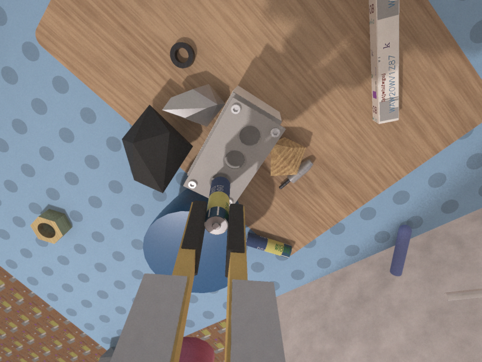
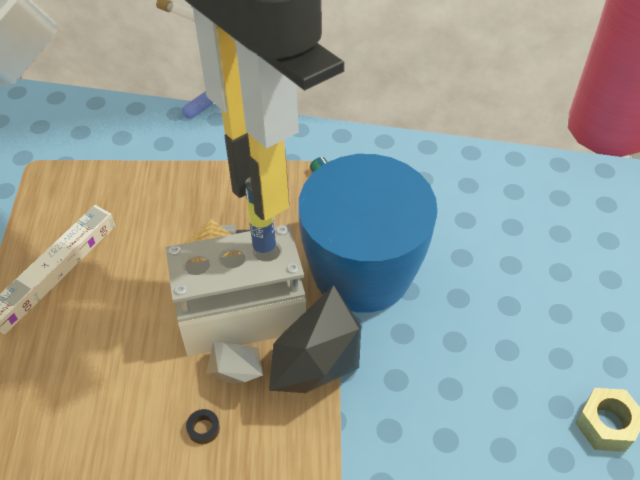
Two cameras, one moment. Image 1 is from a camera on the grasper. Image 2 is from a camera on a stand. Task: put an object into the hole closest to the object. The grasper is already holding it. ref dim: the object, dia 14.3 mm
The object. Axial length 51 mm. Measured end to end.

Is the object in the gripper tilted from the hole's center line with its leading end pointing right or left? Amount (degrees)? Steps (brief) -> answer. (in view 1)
Leading end at [220, 184]
50 mm back along its center line: [216, 225]
If it were straight, that would be at [216, 225]
The difference has a component of 0.0 px right
At about 1.69 px/mm, that's 0.0 / 1.69 = 0.0 mm
Its tail end leans asin(0.0 / 50) = 0° that way
Answer: 0°
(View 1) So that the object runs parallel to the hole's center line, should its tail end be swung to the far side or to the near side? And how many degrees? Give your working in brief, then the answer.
If it were straight, the object would be seen about 29° from end-on
It's seen about 29° from end-on
Its tail end leans 29 - 29 = 0°
Answer: 0°
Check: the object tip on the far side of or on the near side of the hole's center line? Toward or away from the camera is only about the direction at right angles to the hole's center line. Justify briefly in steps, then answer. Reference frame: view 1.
View 1: leading end at [220, 184], hole at [220, 182]
View 2: leading end at [264, 244], hole at [267, 250]
Let g be the gap along the axis, d the offset away from view 1's camera, and s the offset to the right in view 1
s ≈ 0.0 mm
In view 1 it looks 1.7 mm out along the axis: 0.48 g + 0.88 d = 1.7
In view 2 it looks 4.0 mm out along the axis: 0.68 g + 0.36 d + 0.64 s = 4.0
Solving: g = 6.8 mm, d = -1.8 mm
Answer: Near side
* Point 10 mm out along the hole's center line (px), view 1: [220, 188]
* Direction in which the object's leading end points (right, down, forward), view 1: [-0.01, -0.48, 0.88]
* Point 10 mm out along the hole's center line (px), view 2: [266, 239]
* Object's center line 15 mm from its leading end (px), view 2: [262, 227]
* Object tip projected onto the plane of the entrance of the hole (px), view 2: [265, 252]
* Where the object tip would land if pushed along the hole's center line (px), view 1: [221, 180]
